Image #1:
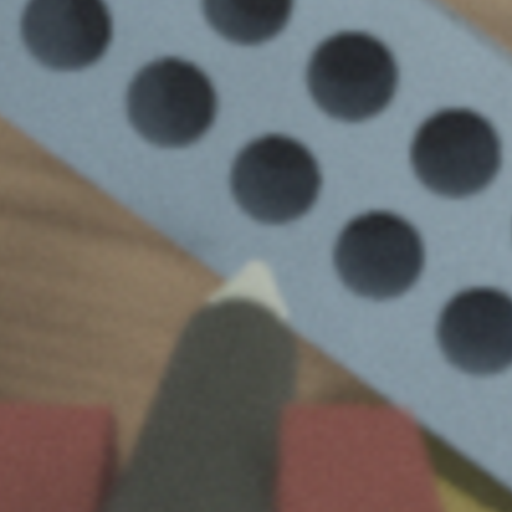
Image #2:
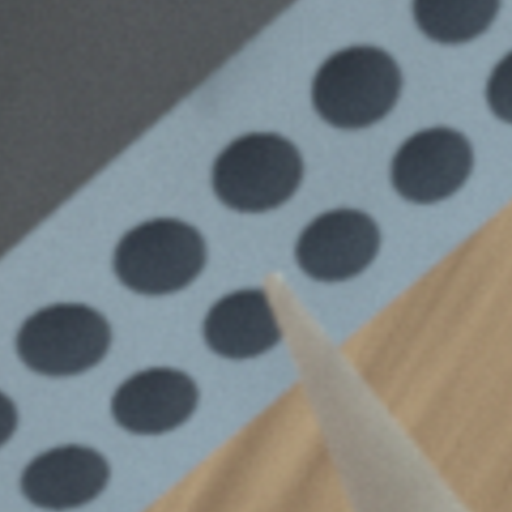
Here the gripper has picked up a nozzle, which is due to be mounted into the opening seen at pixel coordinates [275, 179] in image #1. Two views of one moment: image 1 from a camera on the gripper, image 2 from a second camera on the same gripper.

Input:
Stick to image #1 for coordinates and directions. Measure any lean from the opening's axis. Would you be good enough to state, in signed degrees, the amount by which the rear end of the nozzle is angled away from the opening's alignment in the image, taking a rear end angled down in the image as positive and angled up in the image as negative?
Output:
-2°

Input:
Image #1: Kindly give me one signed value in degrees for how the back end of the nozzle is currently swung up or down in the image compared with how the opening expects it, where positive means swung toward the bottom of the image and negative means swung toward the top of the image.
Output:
-2°

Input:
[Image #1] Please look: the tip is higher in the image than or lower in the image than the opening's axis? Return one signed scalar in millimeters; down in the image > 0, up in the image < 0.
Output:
5.0

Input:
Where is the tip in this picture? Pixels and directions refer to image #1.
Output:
(258, 269)

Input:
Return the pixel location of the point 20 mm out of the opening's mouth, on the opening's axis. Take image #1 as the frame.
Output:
(266, 215)

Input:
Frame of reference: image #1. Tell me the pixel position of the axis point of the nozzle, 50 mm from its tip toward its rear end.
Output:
(225, 402)

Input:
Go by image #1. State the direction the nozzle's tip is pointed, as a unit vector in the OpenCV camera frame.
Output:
[0.02, -0.06, 1.00]

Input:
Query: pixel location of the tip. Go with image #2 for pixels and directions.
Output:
(272, 281)

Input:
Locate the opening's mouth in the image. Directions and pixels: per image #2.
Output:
(258, 173)

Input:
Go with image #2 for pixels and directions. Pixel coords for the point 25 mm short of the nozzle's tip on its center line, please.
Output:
(380, 467)

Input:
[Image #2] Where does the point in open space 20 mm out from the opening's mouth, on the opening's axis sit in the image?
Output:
(326, 295)

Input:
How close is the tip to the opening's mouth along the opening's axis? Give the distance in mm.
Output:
19.3 mm

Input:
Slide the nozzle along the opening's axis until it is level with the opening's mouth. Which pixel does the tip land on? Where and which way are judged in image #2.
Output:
(208, 161)

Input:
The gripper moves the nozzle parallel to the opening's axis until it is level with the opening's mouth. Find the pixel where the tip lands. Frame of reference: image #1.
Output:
(267, 230)

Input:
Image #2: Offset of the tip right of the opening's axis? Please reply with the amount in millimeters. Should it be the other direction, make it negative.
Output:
-3.6

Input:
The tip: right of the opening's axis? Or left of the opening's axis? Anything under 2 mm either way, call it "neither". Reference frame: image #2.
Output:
Left

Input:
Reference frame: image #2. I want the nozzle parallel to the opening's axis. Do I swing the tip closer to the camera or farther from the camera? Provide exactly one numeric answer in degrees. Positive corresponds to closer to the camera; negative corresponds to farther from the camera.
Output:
-1

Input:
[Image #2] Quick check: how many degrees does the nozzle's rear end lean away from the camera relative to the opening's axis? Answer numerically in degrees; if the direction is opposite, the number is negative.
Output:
1

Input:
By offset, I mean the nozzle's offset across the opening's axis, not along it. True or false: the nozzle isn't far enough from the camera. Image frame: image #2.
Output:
True

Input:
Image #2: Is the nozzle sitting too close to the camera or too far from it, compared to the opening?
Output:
Too close
